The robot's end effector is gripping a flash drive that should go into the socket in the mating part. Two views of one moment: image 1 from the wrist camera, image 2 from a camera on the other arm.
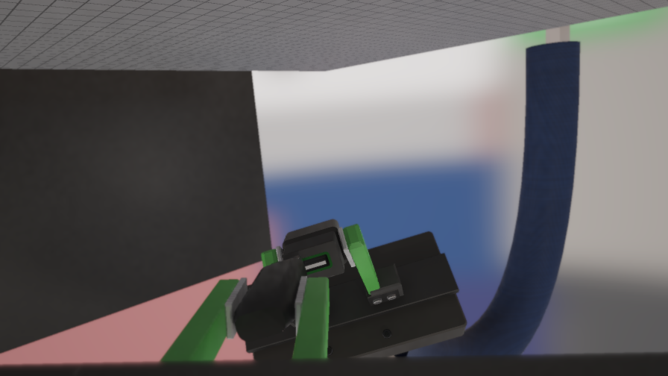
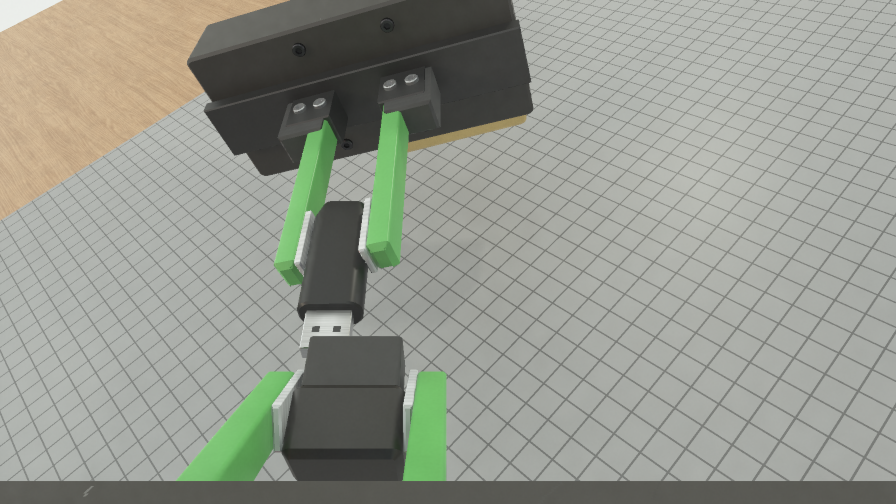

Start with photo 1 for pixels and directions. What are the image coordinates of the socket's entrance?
(313, 264)
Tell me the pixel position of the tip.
(287, 264)
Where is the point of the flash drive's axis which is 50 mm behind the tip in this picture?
(262, 320)
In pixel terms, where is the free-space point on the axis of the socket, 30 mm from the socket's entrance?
(308, 295)
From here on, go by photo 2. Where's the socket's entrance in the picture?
(359, 351)
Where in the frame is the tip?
(324, 353)
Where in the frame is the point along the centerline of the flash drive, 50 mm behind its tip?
(344, 216)
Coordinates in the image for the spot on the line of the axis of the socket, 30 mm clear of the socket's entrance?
(370, 257)
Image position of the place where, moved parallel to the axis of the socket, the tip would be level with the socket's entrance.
(323, 358)
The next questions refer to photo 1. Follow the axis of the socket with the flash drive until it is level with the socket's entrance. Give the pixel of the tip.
(288, 262)
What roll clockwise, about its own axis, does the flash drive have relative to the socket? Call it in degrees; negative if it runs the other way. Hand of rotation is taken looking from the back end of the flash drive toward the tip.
-1
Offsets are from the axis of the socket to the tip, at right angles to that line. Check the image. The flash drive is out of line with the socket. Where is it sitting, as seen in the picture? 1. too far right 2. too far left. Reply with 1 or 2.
2
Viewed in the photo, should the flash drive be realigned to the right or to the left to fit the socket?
Right
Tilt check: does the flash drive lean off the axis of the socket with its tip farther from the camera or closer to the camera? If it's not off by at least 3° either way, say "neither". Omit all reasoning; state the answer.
neither
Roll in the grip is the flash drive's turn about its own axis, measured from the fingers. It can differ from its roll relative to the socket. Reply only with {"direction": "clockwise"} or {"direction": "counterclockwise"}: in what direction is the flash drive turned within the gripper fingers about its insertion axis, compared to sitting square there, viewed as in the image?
{"direction": "counterclockwise"}
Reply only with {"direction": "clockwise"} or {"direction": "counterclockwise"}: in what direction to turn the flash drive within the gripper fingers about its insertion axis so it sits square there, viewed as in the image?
{"direction": "clockwise"}
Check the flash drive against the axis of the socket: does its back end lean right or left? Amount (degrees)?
left, 2°
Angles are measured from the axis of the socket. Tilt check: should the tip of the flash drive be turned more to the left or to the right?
left
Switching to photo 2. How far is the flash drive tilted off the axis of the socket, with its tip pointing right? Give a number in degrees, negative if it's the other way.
1
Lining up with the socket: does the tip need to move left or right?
right
